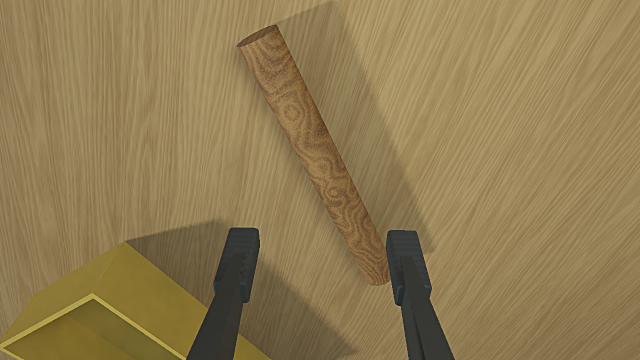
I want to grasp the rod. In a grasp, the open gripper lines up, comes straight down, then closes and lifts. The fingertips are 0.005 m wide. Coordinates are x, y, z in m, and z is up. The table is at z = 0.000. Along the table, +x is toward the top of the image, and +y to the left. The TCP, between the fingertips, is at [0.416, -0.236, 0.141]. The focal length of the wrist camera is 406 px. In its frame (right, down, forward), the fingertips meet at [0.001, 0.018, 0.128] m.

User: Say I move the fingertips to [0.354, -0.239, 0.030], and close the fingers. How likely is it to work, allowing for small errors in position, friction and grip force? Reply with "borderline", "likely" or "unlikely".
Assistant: unlikely

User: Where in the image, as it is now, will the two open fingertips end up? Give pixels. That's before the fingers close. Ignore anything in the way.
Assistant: [296, 191] and [360, 192]
